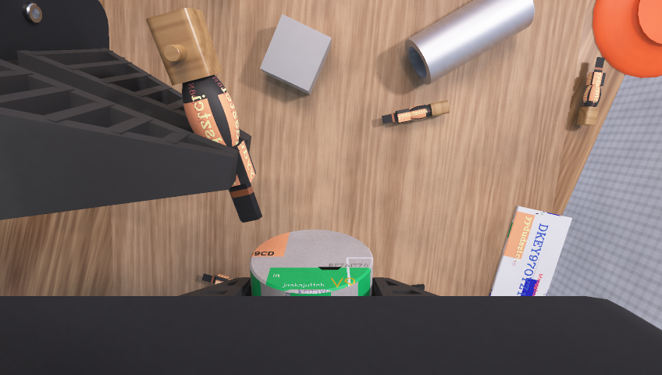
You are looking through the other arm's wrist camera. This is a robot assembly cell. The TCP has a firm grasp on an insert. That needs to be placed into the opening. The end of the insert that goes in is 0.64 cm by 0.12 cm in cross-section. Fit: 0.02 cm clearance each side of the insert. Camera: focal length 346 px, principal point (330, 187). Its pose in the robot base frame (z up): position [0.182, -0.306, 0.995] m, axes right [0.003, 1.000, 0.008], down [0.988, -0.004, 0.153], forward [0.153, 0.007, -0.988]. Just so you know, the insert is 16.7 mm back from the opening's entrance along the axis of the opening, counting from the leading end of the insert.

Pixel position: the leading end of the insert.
(251, 220)
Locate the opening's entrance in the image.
(329, 268)
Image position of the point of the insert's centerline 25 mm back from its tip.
(218, 132)
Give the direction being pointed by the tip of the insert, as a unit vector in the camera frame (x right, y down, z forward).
[0.23, 0.90, 0.38]
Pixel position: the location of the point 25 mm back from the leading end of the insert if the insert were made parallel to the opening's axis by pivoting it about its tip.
(243, 128)
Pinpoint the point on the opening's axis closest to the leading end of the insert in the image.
(329, 216)
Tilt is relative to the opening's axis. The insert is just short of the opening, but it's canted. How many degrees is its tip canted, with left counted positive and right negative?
-13.9°
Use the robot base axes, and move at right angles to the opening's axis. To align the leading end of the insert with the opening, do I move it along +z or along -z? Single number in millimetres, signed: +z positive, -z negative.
-2.6
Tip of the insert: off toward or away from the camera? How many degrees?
Away, 2.6°
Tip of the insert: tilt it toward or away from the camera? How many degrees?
Toward, 2.6°
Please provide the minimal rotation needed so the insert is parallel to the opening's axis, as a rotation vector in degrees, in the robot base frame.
[-2, -4, -13]
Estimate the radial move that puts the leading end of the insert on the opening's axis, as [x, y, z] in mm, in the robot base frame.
[-0.4, 21.5, -2.6]
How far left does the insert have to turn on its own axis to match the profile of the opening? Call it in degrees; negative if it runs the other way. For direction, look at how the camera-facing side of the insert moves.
-1.4
